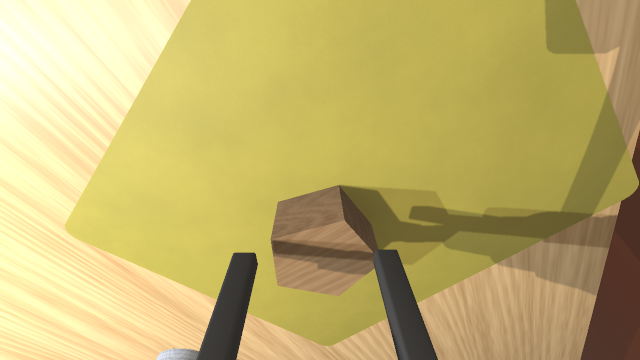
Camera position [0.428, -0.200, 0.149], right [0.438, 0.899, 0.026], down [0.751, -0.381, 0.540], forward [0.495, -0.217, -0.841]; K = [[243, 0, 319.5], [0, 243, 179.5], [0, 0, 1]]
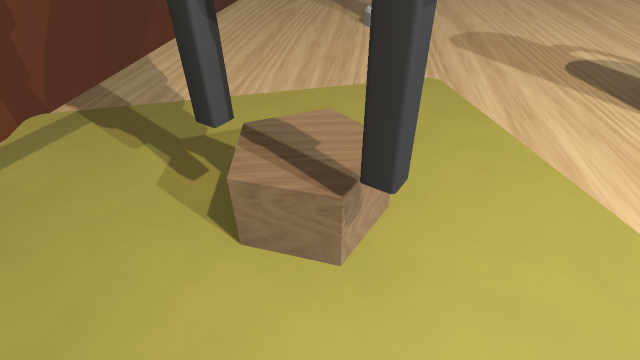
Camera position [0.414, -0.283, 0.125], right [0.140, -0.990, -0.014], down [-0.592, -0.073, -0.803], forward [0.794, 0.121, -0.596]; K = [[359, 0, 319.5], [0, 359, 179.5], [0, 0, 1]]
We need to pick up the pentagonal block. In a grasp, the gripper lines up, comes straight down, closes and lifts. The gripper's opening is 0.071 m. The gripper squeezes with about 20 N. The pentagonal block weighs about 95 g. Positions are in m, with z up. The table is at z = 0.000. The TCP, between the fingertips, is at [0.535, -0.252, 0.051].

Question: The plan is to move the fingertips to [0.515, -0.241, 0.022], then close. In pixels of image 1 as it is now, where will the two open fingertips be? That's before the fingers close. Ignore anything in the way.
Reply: [262, 200] and [371, 198]

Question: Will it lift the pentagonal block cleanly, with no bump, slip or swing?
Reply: No

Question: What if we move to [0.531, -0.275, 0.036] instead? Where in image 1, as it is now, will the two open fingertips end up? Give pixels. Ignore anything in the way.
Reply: [229, 248] and [335, 246]

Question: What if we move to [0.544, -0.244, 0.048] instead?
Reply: [277, 259] and [390, 257]

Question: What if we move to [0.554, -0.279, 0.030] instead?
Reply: [246, 263] and [342, 260]

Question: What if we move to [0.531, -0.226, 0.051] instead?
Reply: [292, 240] and [415, 238]

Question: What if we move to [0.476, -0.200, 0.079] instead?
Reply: [271, 177] and [478, 175]

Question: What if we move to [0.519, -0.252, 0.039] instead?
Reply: [245, 229] and [361, 227]

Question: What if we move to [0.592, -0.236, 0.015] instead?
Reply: [320, 258] and [405, 256]
